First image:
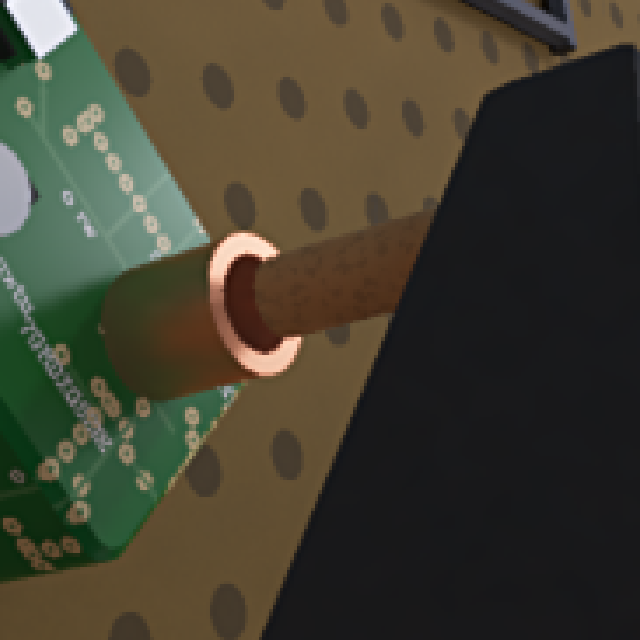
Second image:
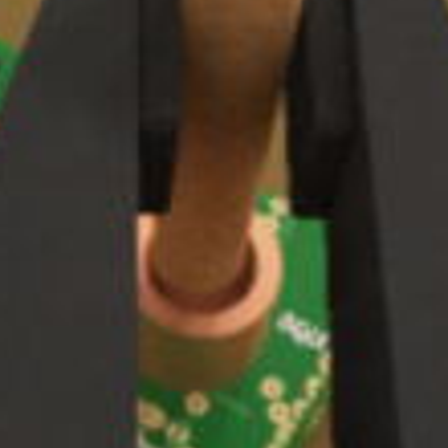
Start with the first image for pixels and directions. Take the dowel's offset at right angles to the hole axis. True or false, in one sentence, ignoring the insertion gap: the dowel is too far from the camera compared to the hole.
False, it is not too far from the camera.
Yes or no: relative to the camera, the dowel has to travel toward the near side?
No
